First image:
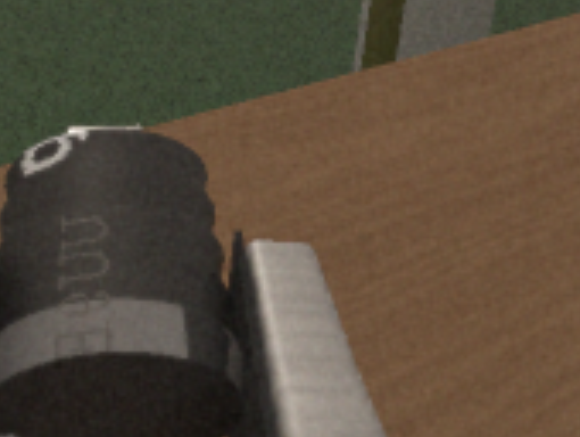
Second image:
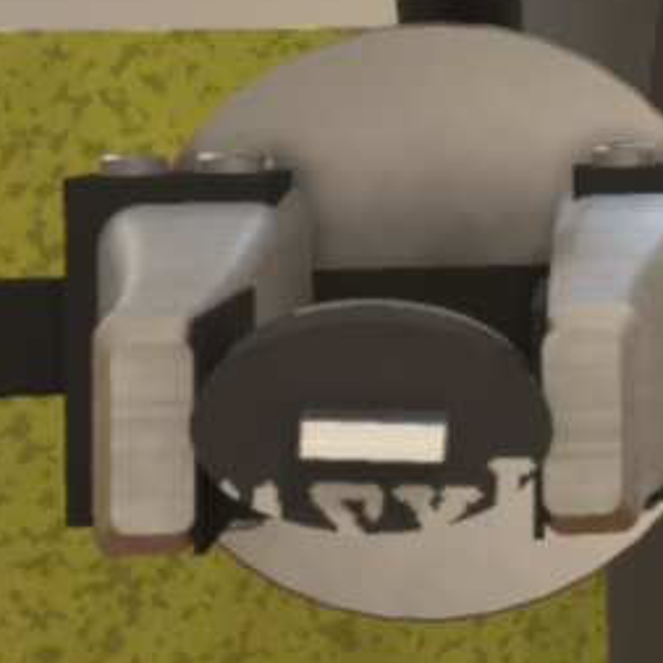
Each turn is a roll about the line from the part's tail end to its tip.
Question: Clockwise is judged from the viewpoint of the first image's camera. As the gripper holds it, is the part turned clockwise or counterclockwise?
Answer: Counterclockwise

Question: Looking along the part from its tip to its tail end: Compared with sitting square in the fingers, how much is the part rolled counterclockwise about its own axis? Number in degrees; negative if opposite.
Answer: -5

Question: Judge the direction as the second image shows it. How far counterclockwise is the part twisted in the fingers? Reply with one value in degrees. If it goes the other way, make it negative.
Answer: -5

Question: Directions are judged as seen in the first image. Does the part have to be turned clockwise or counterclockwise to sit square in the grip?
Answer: Clockwise
